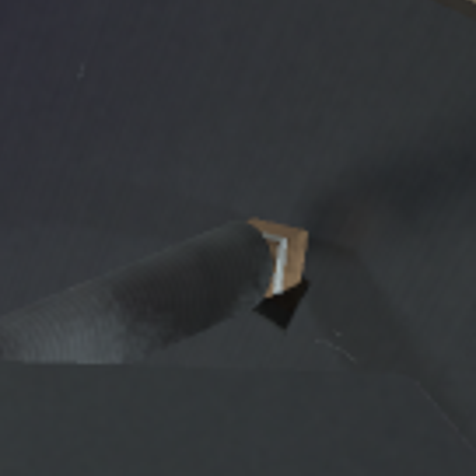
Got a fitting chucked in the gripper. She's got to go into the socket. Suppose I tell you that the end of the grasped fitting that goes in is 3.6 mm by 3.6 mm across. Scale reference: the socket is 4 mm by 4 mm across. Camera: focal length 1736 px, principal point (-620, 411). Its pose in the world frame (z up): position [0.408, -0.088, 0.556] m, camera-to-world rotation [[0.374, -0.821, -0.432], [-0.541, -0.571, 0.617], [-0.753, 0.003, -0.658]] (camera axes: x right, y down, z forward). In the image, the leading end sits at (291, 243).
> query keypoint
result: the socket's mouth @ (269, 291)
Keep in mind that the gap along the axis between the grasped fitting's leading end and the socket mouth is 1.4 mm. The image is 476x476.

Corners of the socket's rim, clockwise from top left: (256, 252), (307, 283), (282, 330), (233, 299)
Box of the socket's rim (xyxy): [233, 252, 307, 330]
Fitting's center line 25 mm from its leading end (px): (37, 353)
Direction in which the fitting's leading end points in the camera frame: [0.84, -0.30, 0.45]
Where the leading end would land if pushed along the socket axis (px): (304, 238)
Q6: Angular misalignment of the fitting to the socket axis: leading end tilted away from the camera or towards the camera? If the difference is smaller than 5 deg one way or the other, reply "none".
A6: none
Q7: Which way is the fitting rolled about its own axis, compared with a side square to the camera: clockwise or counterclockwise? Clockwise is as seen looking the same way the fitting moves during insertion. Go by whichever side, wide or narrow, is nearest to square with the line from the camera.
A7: Clockwise
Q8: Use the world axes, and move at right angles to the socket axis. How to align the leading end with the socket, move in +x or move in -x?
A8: -x
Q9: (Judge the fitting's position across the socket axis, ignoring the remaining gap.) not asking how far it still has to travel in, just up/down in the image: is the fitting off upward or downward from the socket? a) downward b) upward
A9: b
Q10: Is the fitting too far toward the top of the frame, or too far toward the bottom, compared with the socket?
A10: Too far toward the top
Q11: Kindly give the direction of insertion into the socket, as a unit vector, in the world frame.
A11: [0.37, 0.00, -0.93]
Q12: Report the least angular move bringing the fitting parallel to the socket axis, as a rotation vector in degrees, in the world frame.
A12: [0, 0, 0]
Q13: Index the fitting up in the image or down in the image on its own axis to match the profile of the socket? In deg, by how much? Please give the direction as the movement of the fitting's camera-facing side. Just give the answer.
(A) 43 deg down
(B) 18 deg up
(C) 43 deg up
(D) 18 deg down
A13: D
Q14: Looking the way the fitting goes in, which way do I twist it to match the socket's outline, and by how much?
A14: Clockwise, 18°
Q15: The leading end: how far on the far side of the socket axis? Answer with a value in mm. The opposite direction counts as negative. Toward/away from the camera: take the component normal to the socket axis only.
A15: -4
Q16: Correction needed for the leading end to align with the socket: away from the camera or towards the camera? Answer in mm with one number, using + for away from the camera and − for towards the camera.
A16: 4
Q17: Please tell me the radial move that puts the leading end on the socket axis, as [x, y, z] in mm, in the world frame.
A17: [-4.4, 0.5, -1.7]
